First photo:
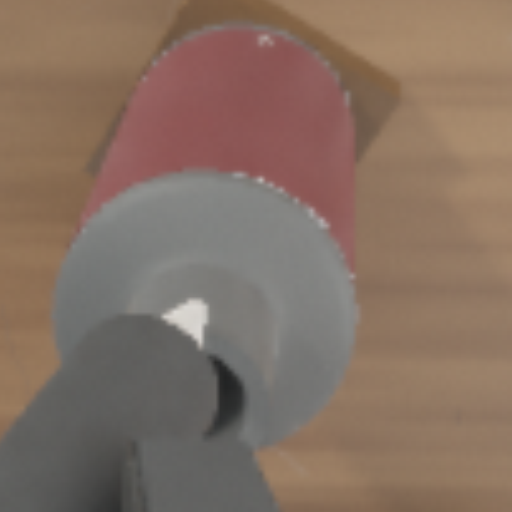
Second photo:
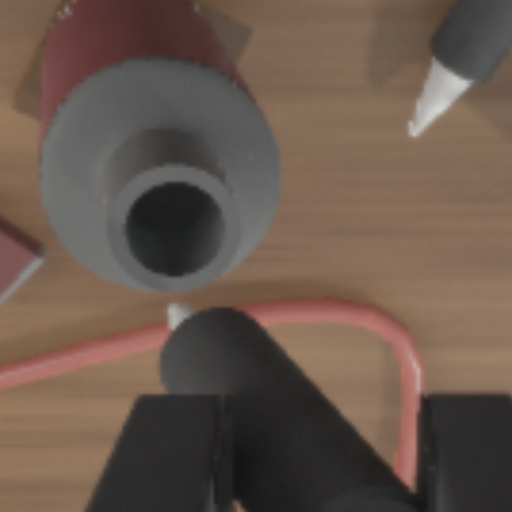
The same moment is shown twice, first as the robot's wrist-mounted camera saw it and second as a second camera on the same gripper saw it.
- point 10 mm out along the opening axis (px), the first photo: (177, 446)
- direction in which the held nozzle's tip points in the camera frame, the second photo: [-0.37, -0.40, 0.84]
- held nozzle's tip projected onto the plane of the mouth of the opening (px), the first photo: (196, 308)
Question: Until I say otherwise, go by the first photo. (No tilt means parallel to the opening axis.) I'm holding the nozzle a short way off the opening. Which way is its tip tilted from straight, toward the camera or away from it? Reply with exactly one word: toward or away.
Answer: toward
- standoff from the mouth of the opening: 0.3 mm
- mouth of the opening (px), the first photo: (185, 406)
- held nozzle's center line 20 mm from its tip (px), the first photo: (143, 385)
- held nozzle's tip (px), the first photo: (196, 309)
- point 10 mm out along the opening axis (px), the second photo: (181, 254)
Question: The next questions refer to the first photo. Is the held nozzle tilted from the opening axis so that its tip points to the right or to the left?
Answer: right
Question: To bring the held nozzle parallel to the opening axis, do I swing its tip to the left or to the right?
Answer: left
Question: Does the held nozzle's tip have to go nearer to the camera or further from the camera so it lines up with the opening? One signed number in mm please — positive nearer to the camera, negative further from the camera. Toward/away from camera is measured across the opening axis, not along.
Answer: -11.8
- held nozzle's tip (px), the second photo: (175, 309)
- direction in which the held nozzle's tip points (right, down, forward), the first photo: [0.34, -0.44, 0.83]
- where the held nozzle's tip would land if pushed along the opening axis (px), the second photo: (175, 308)
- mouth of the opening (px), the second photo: (175, 230)
